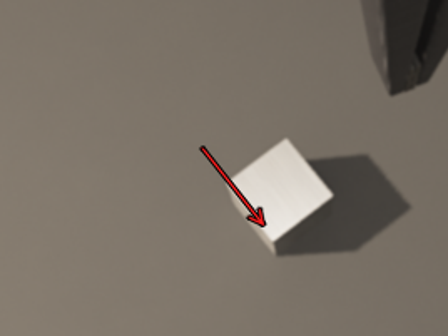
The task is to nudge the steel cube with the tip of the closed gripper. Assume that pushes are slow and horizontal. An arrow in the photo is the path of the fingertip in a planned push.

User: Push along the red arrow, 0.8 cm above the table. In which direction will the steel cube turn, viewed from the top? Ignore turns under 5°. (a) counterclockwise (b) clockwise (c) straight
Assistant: a
